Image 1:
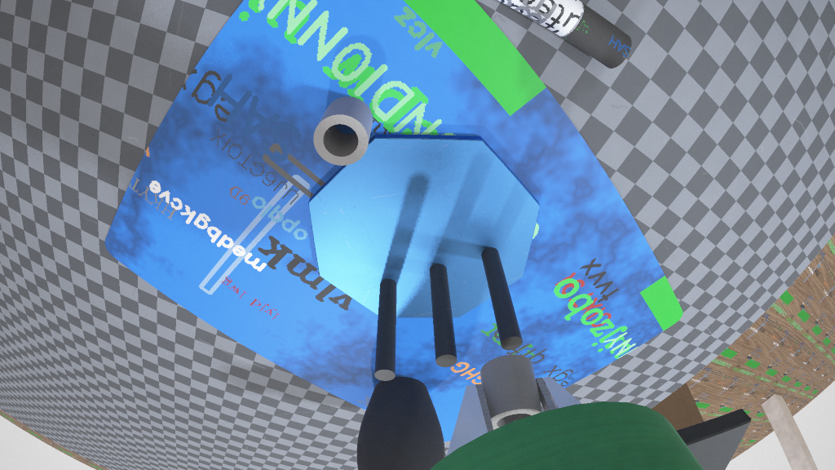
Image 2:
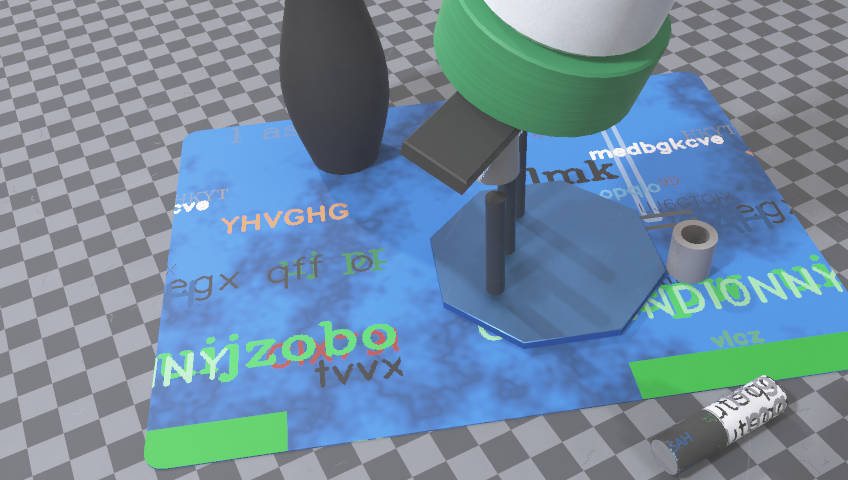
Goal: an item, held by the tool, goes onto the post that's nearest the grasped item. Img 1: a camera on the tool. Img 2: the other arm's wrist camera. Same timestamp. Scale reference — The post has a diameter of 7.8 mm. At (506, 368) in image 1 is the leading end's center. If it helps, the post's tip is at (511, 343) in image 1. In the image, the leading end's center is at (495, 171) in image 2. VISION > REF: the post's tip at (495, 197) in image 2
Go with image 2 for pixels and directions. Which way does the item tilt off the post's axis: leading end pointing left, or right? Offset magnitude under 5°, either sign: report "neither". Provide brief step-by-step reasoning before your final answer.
Leading end at (495, 171)
10 mm back along its center line: (494, 149)
If it were straight, that would be at (495, 149)
The difference has a component of 1.0 px left
At about 2.76 px/mm, that's 1.0 / 2.76 = 0.4 mm
Its tail end leans asin(0.4 / 10) = 2° that way, so its leading end points right
Answer: neither
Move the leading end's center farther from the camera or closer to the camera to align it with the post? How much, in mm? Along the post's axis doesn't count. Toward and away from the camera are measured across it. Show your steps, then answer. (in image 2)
Image 2: leading end at (495, 171), post at (495, 197)
Image 1: leading end at (506, 368), post at (511, 343)
Let g be the gap along the axis, d the offset away from image 2's camera, and s the offset to the right in image 2
s ≈ -0.1 mm
In image 2 it looks 9.5 mm out along the axis: 0.76 g + 0.65 d = 9.5
In image 1 it looks -3.8 mm across the axis (right is positive): -0.97 d - 0.25 s = -3.8
Solving: g = 9.1 mm, d = 3.9 mm
Answer: closer, 3.9 mm
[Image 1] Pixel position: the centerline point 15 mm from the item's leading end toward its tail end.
(512, 407)
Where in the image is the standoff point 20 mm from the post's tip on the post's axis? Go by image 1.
(522, 391)
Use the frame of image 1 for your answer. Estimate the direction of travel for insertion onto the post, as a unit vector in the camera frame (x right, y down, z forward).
[-0.02, -0.59, 0.81]
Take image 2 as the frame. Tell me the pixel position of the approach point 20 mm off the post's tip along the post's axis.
(495, 154)
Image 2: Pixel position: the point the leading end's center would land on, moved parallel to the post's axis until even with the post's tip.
(495, 190)
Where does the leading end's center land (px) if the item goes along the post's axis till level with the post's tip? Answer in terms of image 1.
(501, 347)
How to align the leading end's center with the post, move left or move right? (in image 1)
right
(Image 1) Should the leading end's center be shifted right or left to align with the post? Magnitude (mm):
right, 3.8 mm
